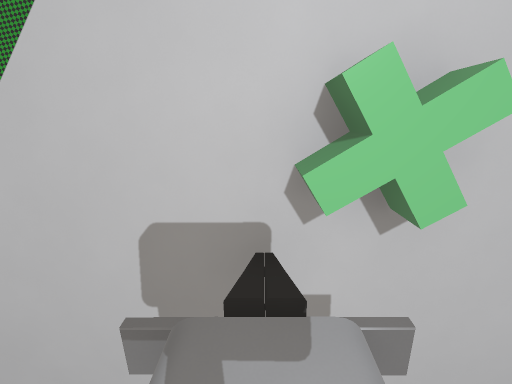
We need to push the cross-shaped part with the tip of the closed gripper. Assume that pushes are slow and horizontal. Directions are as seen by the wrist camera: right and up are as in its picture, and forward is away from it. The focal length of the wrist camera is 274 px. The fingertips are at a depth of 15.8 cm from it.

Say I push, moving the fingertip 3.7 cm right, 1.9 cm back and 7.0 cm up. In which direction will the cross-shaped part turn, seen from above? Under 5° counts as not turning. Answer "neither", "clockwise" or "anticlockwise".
clockwise

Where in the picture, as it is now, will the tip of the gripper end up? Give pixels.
(338, 130)

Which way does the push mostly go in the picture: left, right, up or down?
up

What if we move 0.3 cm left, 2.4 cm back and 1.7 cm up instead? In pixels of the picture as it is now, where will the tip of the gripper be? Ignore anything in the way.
(260, 236)

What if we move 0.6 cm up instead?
(264, 248)

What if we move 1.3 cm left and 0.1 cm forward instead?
(241, 259)

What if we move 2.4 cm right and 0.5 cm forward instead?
(305, 257)

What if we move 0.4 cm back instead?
(264, 261)
